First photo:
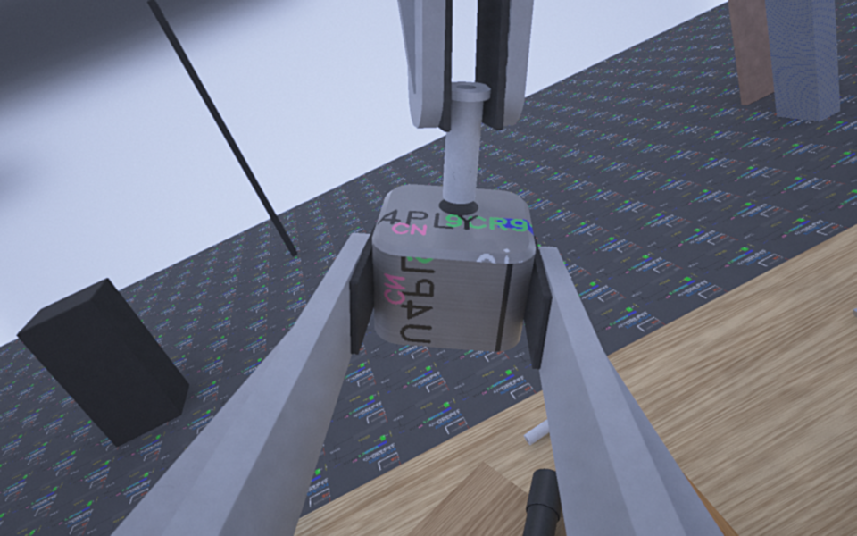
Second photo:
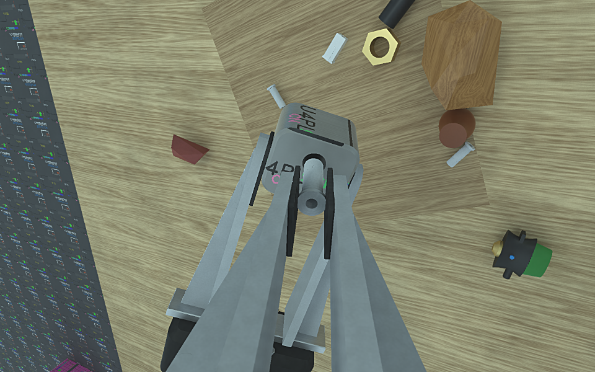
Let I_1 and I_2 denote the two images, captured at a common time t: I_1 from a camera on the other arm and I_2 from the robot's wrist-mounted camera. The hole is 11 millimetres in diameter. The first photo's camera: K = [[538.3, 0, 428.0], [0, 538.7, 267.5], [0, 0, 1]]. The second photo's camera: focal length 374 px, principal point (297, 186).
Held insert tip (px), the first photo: (458, 196)
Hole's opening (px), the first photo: (458, 206)
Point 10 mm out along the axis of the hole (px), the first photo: (461, 171)
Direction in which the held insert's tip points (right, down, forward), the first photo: [-0.04, 0.85, 0.52]
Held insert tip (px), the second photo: (313, 166)
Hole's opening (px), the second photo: (314, 163)
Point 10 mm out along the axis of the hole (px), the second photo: (313, 175)
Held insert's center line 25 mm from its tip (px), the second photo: (311, 198)
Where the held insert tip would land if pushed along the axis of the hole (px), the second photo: (313, 163)
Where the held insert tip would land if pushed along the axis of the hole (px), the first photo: (458, 206)
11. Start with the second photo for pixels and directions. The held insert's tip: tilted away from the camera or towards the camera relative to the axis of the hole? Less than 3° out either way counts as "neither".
neither
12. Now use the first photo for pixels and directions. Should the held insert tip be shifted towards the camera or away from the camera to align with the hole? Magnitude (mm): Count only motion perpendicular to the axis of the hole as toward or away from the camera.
0 mm
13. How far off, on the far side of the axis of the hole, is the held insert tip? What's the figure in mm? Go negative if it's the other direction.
0
